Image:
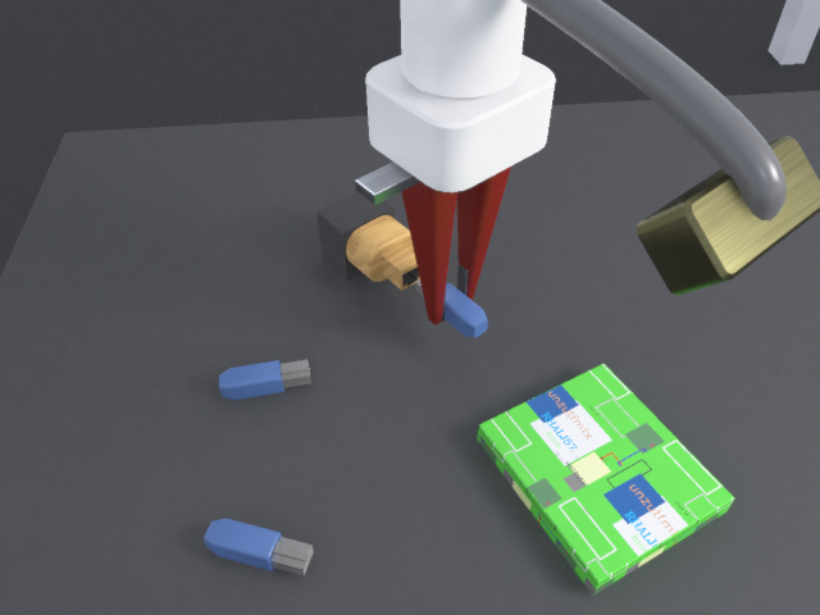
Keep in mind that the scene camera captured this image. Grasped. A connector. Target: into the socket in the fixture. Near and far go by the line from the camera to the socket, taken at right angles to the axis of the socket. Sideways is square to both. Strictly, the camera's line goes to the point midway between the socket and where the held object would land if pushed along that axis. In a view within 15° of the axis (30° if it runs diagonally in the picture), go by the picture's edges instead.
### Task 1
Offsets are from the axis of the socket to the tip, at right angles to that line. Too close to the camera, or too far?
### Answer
Too close.
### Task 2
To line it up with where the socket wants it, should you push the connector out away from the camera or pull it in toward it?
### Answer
Push out
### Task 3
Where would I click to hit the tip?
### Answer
[423, 280]
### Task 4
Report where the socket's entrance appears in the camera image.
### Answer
[412, 275]
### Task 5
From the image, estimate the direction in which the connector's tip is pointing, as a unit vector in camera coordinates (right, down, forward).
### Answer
[-0.64, -0.55, 0.54]
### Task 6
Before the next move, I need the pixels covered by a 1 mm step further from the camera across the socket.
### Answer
1.0
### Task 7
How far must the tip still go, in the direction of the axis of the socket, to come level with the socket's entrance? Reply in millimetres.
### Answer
12 mm
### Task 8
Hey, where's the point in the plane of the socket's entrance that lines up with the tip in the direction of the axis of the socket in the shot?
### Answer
[410, 270]
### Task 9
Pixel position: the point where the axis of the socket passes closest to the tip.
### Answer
[425, 285]
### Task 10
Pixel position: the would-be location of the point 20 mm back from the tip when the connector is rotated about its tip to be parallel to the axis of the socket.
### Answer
[446, 300]
